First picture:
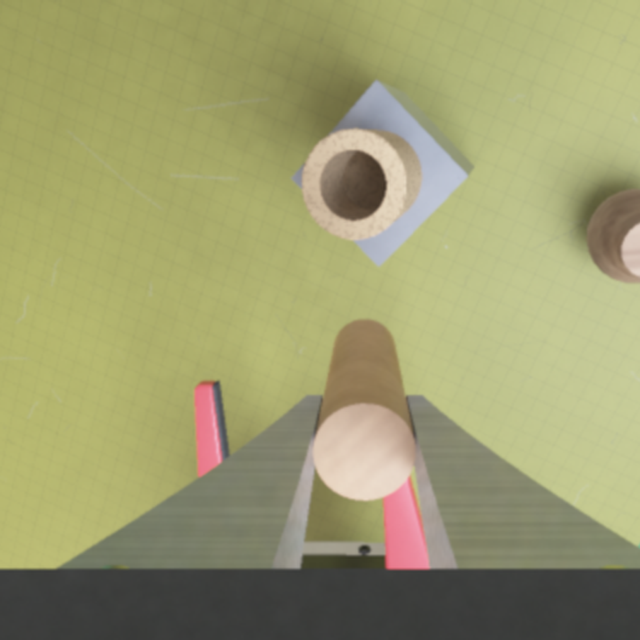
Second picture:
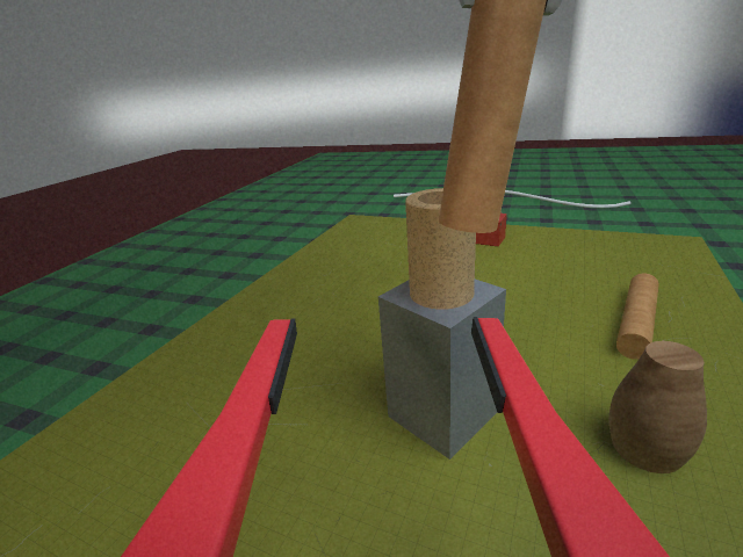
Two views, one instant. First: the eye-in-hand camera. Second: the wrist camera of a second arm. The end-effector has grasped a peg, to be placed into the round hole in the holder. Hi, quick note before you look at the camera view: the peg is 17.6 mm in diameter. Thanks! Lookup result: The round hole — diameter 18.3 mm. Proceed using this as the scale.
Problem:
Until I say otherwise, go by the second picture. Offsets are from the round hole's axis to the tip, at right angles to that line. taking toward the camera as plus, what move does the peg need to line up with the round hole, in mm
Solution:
-43.2 mm
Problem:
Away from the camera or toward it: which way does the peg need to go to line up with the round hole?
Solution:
away
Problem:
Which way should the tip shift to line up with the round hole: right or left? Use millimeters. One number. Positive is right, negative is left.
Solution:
-9.1
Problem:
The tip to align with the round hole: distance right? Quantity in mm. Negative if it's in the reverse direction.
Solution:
-9.1
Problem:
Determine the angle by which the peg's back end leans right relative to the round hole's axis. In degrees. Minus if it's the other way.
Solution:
9
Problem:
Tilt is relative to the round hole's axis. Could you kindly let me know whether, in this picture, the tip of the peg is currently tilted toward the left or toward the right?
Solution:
The tip is tilted toward the left.
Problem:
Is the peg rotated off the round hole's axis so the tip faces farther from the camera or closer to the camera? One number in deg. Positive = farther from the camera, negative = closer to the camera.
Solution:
-5
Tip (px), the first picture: [364, 349]
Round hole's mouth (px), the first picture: [353, 185]
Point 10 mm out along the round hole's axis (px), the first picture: [346, 188]
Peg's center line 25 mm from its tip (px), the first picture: [364, 370]
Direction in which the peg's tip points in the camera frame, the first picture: [0.00, -0.29, 0.96]
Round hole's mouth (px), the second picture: [440, 197]
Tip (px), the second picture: [467, 224]
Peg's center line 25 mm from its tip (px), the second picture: [483, 137]
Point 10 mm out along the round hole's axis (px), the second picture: [440, 172]
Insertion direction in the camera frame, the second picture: [0.08, 0.89, 0.45]
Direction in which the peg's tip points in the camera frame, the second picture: [-0.09, 0.91, 0.40]
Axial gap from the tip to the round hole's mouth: 4.0 mm
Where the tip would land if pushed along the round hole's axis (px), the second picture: [467, 236]
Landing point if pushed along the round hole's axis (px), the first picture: [366, 346]
